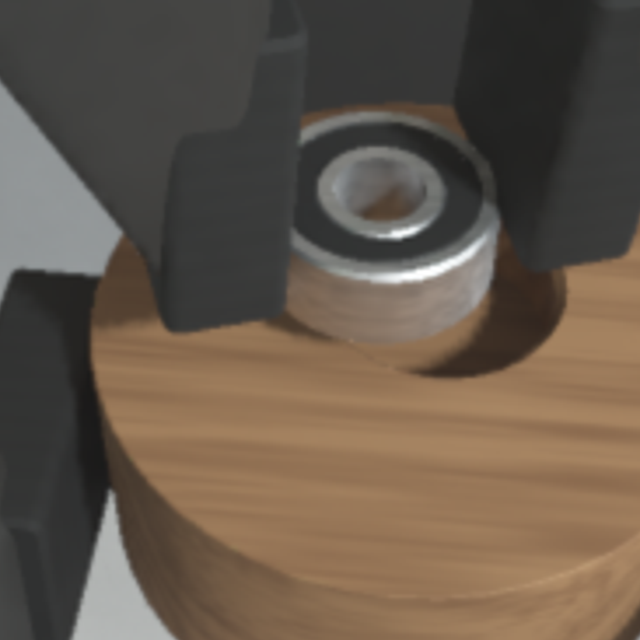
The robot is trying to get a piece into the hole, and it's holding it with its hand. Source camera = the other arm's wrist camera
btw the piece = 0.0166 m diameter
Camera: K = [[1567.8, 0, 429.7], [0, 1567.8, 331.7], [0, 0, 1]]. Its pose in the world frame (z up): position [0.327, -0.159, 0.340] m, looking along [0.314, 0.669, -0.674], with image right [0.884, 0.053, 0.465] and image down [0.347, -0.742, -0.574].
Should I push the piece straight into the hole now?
No. Move the piece 4.8 mm right and 1.7 mm away from the camera. Then slide it straight in.
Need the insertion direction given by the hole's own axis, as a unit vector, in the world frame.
[0.41, 0.03, -0.91]
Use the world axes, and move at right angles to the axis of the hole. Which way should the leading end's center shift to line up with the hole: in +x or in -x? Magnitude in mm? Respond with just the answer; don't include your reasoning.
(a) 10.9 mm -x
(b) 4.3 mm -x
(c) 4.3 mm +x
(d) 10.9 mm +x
c
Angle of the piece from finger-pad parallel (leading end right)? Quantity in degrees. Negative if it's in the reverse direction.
2.0
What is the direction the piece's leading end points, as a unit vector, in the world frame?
[0.41, 0.01, -0.91]
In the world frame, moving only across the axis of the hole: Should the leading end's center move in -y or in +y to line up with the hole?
+y
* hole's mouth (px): (441, 280)
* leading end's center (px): (377, 255)
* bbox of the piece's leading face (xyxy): [260, 176, 491, 343]
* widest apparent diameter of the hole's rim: 232 px
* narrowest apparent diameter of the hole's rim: 170 px
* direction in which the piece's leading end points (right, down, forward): [-0.06, 0.66, 0.75]
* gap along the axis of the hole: 3.9 mm
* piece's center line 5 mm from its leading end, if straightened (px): (379, 206)
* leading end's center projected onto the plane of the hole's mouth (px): (375, 292)
